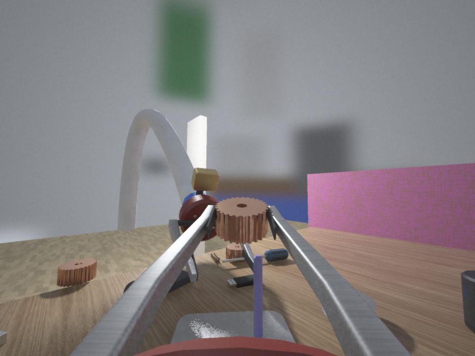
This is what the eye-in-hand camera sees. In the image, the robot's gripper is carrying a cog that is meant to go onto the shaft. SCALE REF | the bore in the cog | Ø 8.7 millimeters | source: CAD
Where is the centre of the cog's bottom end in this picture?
[241, 229]
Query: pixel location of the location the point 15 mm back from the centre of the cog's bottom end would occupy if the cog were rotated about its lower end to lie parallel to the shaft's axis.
[241, 211]
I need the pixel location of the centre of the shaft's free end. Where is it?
[257, 255]
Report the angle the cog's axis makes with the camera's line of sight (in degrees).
62°
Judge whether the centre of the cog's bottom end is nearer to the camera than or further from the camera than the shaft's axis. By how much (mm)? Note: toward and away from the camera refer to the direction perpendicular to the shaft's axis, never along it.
Hard to tell from this view: probably between 15.0 mm nearer and 4.0 mm nearer. I'd look again from closer, or from another side.
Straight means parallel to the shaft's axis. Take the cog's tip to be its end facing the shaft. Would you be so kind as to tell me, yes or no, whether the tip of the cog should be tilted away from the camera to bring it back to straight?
No
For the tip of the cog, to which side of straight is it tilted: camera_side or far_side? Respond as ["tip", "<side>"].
["tip", "far_side"]
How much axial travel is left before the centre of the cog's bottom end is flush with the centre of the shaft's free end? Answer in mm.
23.0 mm
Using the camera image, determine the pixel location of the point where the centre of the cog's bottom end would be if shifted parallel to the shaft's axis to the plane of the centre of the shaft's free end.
[241, 258]
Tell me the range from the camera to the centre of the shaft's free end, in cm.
17.7 cm
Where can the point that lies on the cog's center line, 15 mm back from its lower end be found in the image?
[241, 213]
